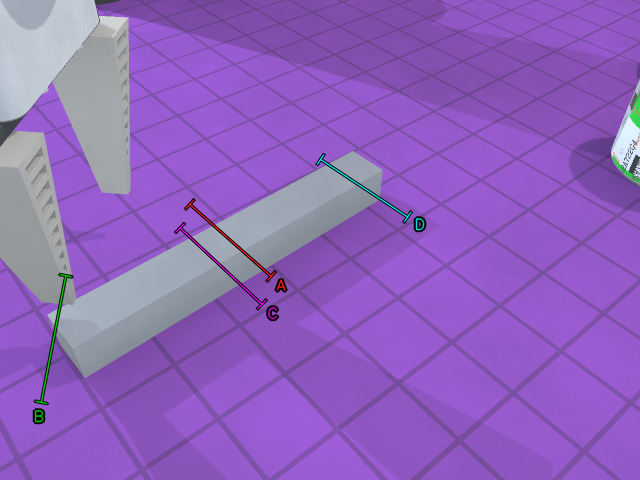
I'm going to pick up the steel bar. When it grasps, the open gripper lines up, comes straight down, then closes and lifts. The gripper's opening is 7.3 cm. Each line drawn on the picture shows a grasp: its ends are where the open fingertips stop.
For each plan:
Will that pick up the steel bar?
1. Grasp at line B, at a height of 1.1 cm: No
